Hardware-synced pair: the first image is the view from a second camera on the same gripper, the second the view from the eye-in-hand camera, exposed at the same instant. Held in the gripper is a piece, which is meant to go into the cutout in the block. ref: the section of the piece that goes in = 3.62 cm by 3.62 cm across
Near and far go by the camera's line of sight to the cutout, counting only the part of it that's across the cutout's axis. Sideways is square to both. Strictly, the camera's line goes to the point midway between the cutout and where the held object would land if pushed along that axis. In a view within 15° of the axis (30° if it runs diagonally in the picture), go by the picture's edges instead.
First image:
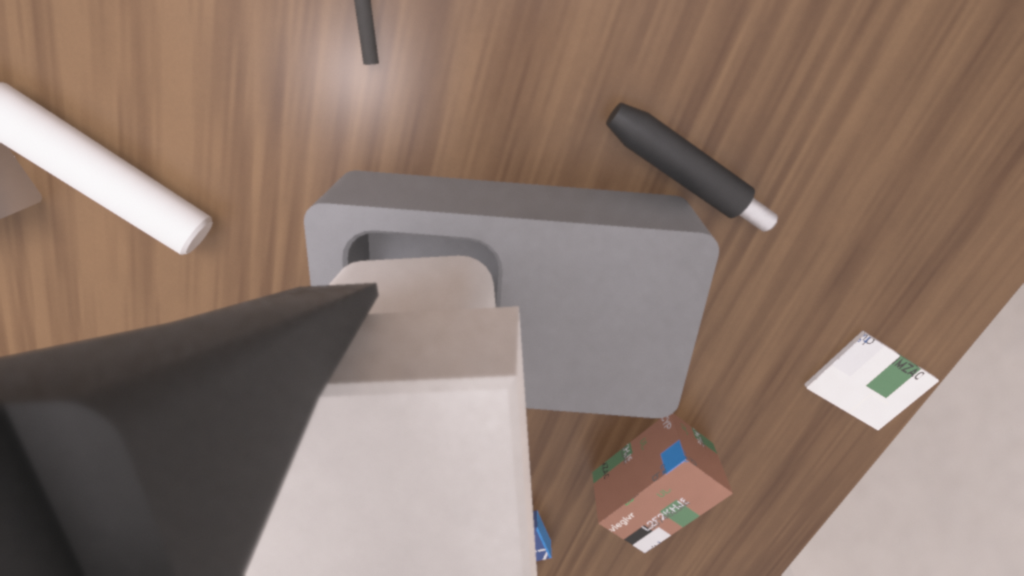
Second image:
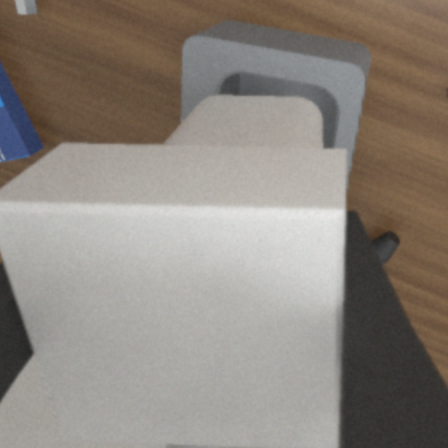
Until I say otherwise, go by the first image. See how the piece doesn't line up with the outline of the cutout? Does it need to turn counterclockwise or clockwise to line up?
clockwise
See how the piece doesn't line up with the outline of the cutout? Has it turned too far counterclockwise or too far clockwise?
counterclockwise
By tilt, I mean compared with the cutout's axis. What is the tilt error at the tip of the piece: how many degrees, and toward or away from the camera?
5.6° away from the camera
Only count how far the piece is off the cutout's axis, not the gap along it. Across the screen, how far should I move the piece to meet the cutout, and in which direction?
1.5 mm to the left
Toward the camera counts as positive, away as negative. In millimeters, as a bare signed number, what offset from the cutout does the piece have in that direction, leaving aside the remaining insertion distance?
-0.6
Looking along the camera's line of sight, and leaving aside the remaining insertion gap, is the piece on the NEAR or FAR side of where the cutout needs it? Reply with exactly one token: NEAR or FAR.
FAR
